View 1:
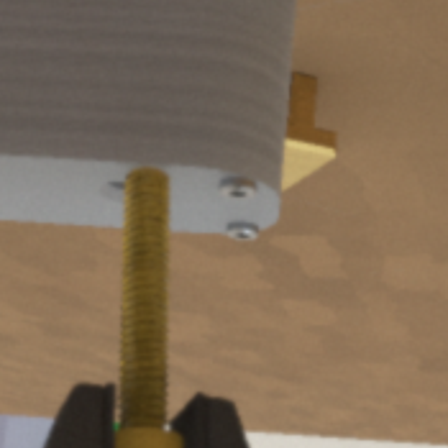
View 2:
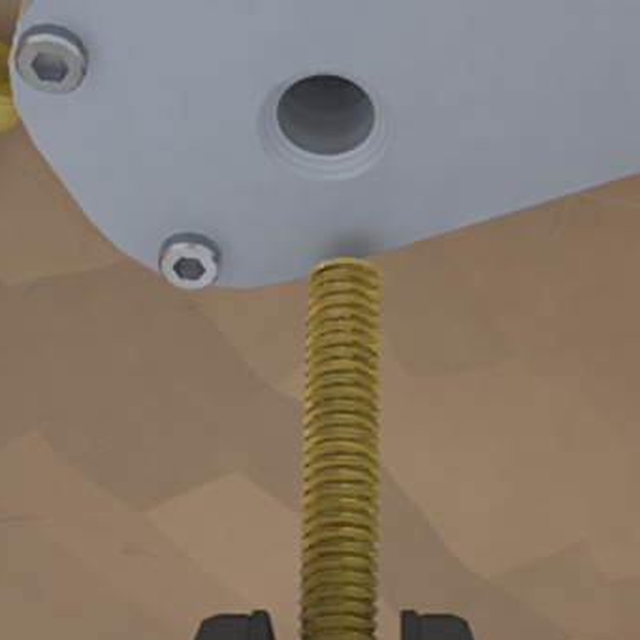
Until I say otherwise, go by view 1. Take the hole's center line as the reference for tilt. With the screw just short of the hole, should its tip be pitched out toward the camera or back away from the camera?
Out toward the camera

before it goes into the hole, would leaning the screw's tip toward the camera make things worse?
no

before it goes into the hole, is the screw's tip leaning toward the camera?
no

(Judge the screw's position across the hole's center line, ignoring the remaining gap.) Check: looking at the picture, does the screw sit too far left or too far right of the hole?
Too far right

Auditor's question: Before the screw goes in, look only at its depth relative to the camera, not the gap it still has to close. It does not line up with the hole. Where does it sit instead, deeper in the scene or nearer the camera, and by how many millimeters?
Nearer the camera, 13.0 mm

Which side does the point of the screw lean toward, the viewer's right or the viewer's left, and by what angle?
The viewer's left, 4°

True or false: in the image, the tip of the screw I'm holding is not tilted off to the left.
False

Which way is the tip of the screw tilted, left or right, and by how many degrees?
Left, 4 degrees
